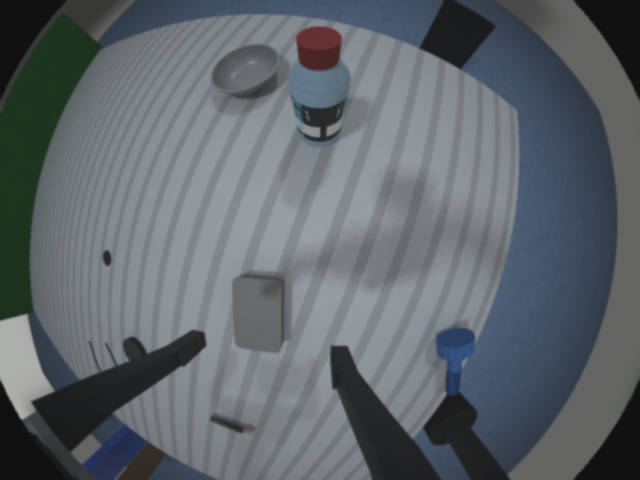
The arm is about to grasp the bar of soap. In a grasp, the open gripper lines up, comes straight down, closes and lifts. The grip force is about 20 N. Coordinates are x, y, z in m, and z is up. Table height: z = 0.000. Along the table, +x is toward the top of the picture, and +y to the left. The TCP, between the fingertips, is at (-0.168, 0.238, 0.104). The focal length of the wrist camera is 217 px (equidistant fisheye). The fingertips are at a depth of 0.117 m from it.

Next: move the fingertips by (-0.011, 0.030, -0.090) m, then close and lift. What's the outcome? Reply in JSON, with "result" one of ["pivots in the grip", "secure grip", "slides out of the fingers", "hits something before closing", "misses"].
{"result": "secure grip"}

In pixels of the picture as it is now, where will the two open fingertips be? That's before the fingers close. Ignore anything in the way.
(222, 310) and (296, 317)
